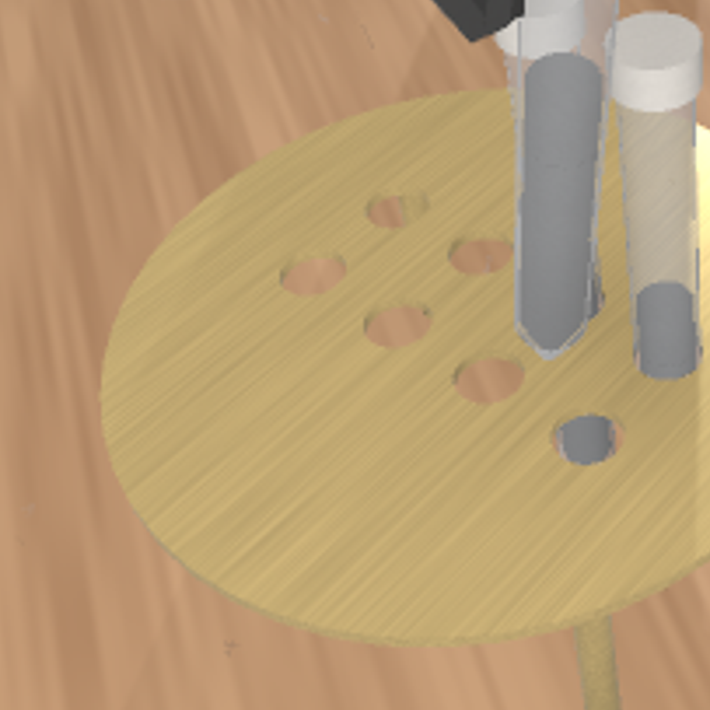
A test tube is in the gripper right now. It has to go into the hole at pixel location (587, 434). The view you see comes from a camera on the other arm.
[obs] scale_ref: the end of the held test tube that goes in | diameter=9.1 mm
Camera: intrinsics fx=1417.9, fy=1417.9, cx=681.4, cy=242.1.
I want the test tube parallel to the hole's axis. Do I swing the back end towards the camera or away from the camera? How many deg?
Away, 12 degrees
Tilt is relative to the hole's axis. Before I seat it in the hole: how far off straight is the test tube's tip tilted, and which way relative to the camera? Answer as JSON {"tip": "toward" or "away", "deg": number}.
{"tip": "away", "deg": 12}
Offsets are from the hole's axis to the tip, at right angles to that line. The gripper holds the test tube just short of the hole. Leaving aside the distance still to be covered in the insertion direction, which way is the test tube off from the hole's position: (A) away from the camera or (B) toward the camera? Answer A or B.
A
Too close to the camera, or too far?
Too far.
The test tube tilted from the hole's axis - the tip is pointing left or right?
Left
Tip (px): [548, 352]
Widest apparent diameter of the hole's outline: 75 px
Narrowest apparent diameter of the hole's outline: 58 px
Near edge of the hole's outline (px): [591, 464]
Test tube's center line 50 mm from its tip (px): [563, 93]
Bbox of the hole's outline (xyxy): [550, 405, 625, 464]
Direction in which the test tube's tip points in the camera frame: [-0.11, 0.57, 0.81]
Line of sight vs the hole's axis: 39 degrees
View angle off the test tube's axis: 30 degrees
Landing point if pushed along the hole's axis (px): [556, 405]
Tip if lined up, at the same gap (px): [581, 381]
